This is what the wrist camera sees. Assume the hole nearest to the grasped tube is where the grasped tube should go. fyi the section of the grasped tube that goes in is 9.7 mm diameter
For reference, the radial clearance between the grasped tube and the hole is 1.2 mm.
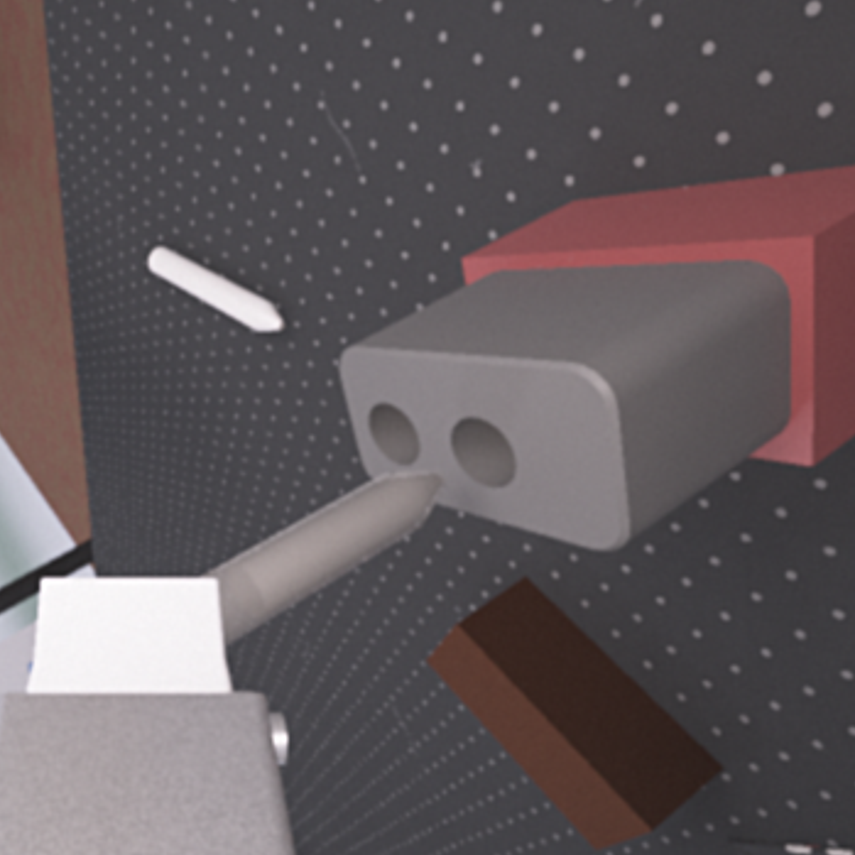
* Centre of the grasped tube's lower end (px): [440, 477]
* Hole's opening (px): [482, 453]
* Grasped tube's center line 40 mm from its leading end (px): [237, 597]
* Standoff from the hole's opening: 4.9 mm
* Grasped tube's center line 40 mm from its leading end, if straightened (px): [233, 604]
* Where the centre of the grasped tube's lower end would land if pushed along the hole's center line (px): [463, 463]

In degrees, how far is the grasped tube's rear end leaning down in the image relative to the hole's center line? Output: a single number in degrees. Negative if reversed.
-1

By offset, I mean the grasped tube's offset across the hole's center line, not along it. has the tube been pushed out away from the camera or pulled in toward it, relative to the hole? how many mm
pushed out away from the camera, 5.0 mm

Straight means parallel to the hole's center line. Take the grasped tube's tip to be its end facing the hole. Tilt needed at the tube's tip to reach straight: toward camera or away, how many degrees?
Toward, 4°

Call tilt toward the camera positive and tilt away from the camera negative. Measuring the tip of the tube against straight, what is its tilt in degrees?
-4°
